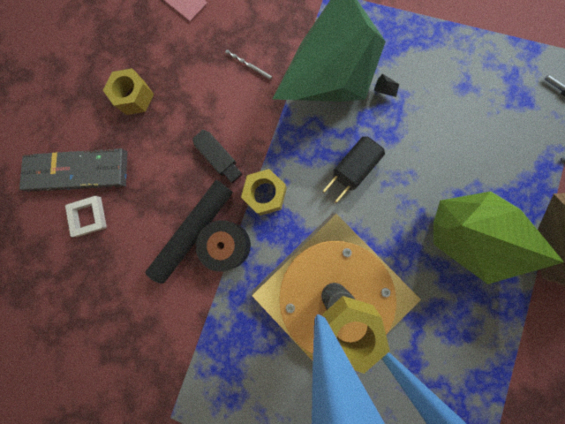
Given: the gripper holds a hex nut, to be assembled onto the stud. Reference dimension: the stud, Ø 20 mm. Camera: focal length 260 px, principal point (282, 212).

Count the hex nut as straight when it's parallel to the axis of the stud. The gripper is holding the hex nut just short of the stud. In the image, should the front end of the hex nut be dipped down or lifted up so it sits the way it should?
down
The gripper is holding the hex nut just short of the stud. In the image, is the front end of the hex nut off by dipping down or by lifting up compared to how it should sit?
up
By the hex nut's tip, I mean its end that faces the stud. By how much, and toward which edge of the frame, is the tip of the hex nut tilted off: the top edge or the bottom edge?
6° toward the top edge
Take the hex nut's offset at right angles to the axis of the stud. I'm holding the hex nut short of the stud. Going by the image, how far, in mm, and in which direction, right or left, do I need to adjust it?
2.5 mm, left
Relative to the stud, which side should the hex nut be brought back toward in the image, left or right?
Left
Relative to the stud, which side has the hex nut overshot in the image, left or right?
Right
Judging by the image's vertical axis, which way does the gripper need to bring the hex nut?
Up
